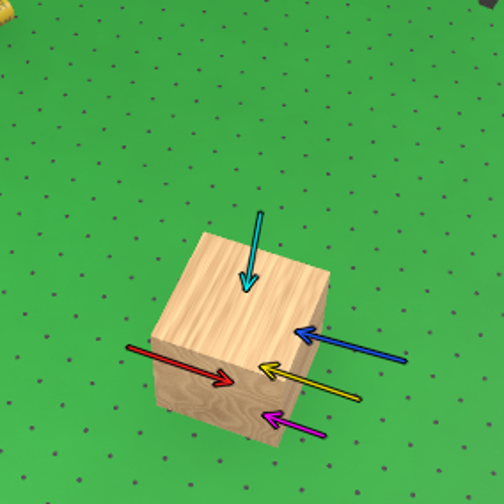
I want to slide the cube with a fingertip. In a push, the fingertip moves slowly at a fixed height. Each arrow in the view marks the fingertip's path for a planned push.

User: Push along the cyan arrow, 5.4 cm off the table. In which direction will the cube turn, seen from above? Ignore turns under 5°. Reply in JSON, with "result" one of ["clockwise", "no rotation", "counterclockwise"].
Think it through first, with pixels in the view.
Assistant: The push goes from [260, 213] to [246, 289].
In the view, it goes mostly down.
The center of mass is at [241, 340]. Projected to the push's height, it's at [242, 311].
The push's line passes through the center of mass.
Pushing down, through the center of mass, slides it with almost no turn.
Answer: {"result": "no rotation"}
